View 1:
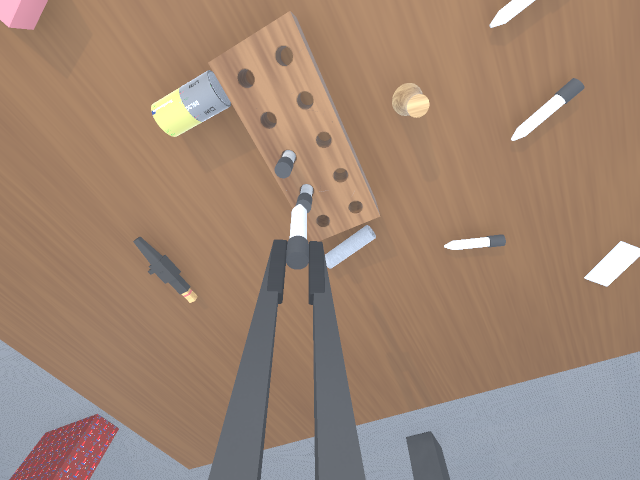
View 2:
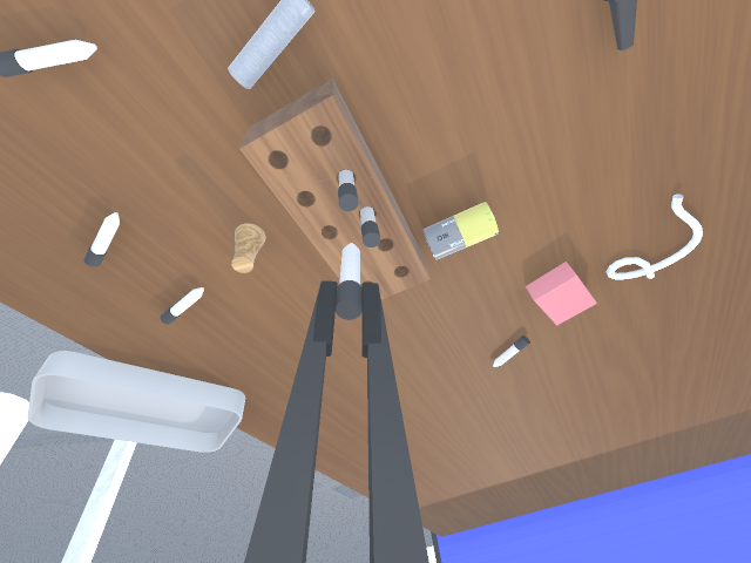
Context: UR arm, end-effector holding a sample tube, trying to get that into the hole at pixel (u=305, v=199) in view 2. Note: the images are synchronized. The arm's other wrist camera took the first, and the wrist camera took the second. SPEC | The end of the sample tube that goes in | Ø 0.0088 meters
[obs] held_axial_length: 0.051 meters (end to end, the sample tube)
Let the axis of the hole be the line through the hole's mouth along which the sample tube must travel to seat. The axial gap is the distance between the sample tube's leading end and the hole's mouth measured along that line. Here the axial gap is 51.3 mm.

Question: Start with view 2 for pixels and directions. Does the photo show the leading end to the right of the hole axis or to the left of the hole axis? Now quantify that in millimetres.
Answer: Right, 24.8 mm

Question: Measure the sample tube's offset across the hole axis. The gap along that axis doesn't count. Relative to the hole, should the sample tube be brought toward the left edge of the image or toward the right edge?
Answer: It should be brought toward the left edge.

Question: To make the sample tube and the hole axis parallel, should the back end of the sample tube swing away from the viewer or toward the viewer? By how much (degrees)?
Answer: Away, 5°

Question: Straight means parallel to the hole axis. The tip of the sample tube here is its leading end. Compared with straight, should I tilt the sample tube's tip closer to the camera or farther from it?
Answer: Closer to the camera.

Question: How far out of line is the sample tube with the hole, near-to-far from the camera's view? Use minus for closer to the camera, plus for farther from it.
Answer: -3.2 mm

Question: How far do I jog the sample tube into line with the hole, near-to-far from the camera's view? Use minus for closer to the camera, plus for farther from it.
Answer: +3.2 mm
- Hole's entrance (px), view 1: (340,175)
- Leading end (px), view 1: (299,205)
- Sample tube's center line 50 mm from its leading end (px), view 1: (297,259)
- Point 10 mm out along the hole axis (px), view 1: (340,180)
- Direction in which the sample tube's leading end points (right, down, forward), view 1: [-0.03, -0.59, 0.81]
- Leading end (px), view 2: (351,244)
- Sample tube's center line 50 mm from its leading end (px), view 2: (348,308)
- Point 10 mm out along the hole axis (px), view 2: (305,207)
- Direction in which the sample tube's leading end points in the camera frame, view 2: [-0.03, -0.59, 0.81]
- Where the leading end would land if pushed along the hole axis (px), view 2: (346,195)
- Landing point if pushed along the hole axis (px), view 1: (306,177)

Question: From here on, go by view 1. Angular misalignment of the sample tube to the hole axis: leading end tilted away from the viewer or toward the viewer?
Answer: Toward

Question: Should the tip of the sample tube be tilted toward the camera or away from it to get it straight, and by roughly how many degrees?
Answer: Away from the camera, 5°

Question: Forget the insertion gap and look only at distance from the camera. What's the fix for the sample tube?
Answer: Move it toward the camera.

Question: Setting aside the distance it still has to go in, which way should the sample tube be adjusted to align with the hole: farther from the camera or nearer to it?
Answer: Nearer
